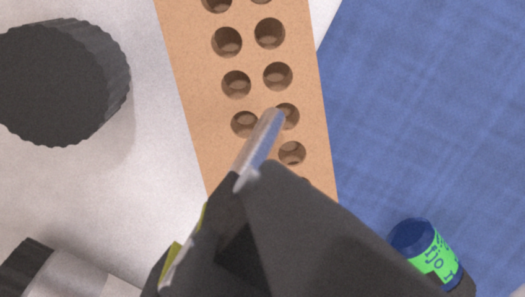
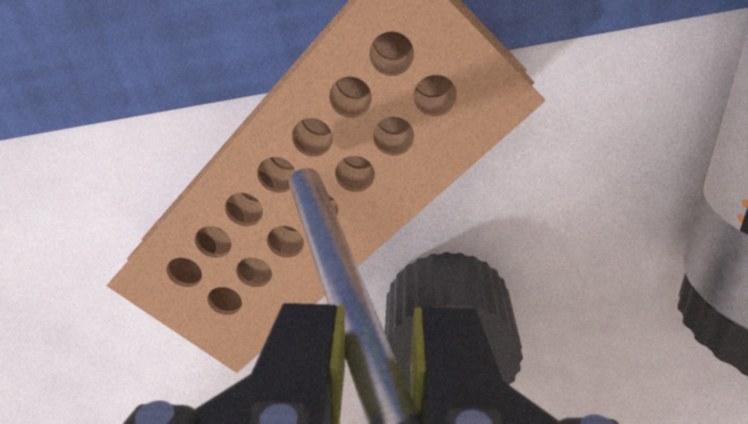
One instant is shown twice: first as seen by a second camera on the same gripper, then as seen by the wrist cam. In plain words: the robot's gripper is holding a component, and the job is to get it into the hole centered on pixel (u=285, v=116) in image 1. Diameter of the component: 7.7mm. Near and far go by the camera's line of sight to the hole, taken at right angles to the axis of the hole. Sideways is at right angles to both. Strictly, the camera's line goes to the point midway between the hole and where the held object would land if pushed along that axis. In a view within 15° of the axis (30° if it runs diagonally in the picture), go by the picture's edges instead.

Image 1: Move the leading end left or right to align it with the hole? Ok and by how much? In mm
3.6 mm right
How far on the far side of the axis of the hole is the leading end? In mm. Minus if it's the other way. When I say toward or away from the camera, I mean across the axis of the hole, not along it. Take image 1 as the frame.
-4.6
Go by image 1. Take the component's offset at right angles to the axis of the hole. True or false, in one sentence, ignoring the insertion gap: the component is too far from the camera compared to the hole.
False, it is not too far from the camera.
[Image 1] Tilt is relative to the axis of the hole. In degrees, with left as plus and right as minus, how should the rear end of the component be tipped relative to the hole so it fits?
-20°
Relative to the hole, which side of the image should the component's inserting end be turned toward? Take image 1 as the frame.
Left
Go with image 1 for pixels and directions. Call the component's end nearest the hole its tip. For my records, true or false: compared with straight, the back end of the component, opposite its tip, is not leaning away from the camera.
False
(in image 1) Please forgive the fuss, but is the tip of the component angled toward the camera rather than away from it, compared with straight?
Yes
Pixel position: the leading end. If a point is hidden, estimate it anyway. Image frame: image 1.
x=274, y=117
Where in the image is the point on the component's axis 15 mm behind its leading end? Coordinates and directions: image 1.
x=261, y=141
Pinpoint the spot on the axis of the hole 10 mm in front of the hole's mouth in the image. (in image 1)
x=287, y=125
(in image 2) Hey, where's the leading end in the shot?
x=304, y=180
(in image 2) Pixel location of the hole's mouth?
x=312, y=137
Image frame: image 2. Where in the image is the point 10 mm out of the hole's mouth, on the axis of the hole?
x=306, y=153
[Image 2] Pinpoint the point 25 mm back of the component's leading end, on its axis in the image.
x=328, y=246
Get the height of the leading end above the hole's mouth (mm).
12.3
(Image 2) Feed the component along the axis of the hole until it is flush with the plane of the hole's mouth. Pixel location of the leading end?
x=312, y=159
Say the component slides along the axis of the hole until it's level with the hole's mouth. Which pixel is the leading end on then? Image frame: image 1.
x=272, y=106
